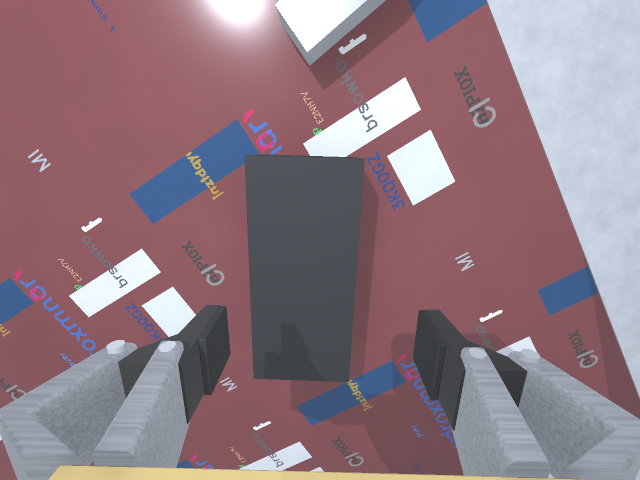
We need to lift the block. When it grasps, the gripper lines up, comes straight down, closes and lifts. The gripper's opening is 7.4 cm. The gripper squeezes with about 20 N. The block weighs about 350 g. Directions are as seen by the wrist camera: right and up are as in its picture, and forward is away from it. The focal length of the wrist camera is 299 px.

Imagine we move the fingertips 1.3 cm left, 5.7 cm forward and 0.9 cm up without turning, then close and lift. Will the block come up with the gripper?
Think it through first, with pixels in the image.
Open fingertips: (236, 285) and (361, 287)
Their height above the table: 4.6 cm
Way in: clear.
Between the pads: nothing. They close 0.4 cm short of it.
Answer: No

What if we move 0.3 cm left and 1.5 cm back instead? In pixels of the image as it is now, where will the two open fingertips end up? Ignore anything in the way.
(208, 343) and (421, 347)

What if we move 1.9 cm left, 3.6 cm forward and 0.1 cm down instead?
(213, 311) and (356, 314)
